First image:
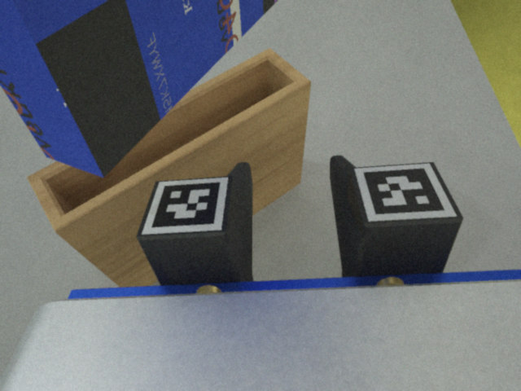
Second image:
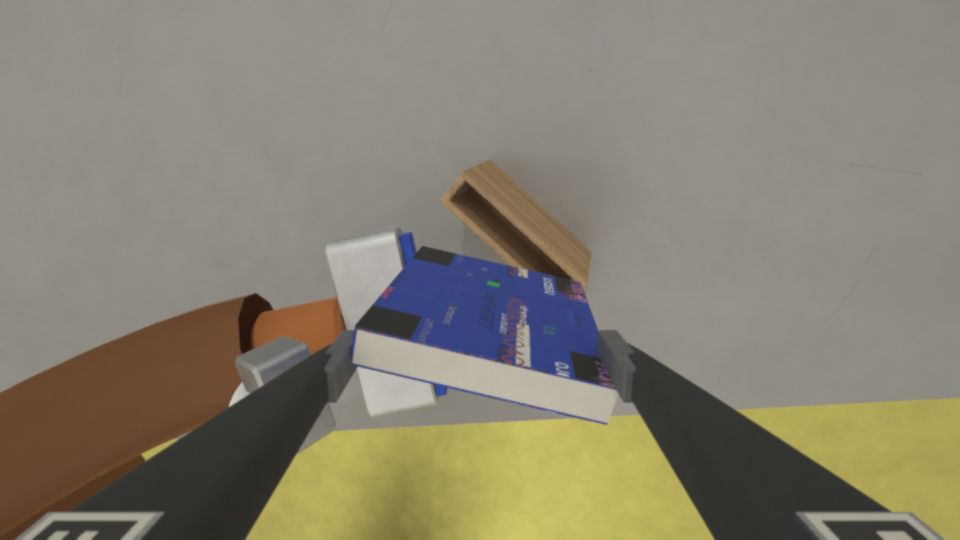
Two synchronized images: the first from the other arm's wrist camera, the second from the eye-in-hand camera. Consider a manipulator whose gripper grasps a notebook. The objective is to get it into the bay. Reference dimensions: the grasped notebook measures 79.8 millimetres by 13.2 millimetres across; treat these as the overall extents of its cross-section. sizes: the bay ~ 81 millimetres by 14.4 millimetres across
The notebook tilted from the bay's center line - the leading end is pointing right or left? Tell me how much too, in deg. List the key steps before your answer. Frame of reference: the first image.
Leading end at (192, 58)
10 mm back along its center line: (184, 16)
If it were straight, that would be at (183, 20)
The difference has a component of 2.3 px right
At about 4.62 px/mm, that's 2.3 / 4.62 = 0.5 mm
Its tail end leans asin(0.5 / 10) = 3° that way, so its leading end points left
Final answer: Left, 3°
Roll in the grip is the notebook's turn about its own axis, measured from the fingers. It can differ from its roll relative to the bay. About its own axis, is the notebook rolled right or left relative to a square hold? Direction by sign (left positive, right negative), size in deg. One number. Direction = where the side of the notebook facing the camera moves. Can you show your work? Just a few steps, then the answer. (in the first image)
Across its leading end, its midline runs from (169, 53) to (216, 64)
Square in the fingers, that would run from (166, 56) to (219, 61)
So it's rolled about 12° left
Final answer: 12
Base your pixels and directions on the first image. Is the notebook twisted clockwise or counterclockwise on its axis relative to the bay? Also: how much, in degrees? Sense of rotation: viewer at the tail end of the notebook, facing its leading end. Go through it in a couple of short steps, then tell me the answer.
Across its leading end, its midline runs from (169, 53) to (216, 64)
Matched to the bay, that would run from (179, 48) to (207, 70)
So it's rolled about 29° counterclockwise
Final answer: Counterclockwise, 29°
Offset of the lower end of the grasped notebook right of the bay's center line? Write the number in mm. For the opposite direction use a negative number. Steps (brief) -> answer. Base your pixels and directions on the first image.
Leading end at (192, 58), bay at (178, 125)
Gap along the axis ≈ 27.5 mm
Pushed straight in, it lands at (209, 134)
Its miss has a component of 27.6 px right
Scale that way ≈ 3.3 px/mm
Offset = 27.6 / 3.3 = 8.4 mm
Final answer: 8.4
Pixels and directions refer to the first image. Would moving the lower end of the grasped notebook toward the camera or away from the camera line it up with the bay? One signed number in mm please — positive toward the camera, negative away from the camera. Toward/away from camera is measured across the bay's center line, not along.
-6.8
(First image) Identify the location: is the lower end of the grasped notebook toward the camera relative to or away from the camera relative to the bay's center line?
Toward
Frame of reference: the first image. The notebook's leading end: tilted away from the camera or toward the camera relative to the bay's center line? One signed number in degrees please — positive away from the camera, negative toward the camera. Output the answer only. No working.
-9
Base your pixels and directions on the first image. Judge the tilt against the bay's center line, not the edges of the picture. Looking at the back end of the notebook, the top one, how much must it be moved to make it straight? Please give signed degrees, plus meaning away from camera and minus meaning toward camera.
-9°
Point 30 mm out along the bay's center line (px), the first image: (150, 39)
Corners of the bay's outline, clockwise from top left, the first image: (43, 178), (267, 57), (294, 79), (63, 212)
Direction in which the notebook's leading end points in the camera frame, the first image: [0.03, 0.65, 0.76]
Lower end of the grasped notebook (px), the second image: (498, 276)
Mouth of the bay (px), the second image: (512, 241)
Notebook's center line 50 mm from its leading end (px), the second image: (492, 312)
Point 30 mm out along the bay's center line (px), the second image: (501, 257)
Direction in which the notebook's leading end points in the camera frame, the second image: [0.08, -0.28, 0.96]
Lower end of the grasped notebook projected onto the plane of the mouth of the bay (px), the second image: (508, 260)
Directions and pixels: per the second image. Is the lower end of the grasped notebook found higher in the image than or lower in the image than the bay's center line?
Lower
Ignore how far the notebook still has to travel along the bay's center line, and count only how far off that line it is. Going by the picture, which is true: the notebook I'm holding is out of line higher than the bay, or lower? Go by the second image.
lower
